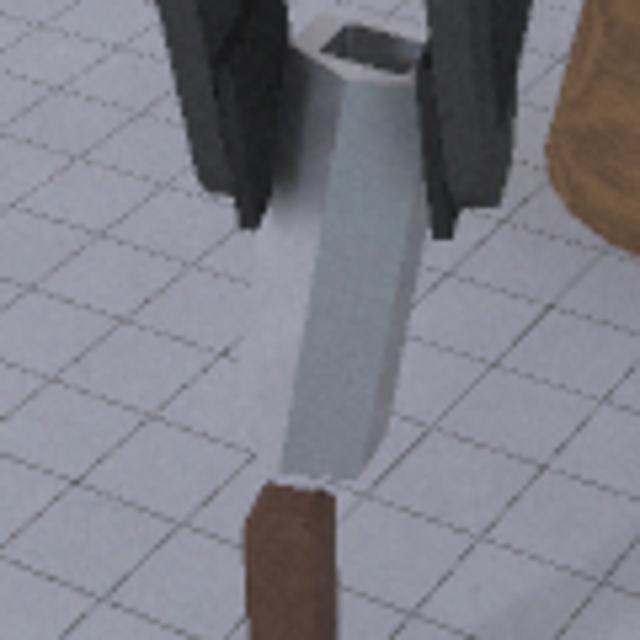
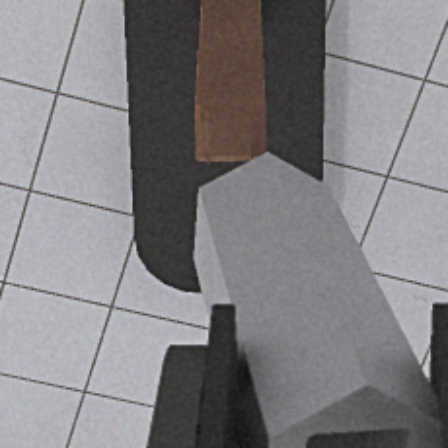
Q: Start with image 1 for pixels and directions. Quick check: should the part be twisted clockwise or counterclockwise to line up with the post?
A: counterclockwise

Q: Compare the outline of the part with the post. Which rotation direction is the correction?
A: Counterclockwise

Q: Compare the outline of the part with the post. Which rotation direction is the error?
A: Clockwise

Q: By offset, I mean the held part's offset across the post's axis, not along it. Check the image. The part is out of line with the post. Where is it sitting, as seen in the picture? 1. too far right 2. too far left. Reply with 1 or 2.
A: 1

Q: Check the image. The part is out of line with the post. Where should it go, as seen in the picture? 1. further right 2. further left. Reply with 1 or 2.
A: 2

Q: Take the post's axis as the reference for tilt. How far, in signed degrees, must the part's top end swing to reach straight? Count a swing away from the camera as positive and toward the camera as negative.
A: -3°

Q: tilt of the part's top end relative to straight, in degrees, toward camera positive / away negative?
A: -3°

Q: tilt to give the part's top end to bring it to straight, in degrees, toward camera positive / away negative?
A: +3°

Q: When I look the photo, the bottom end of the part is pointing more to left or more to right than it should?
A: left

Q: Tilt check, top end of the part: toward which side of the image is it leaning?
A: Right

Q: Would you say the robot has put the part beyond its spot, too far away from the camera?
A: No

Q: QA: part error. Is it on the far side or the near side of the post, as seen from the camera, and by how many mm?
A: Near side, 5 mm
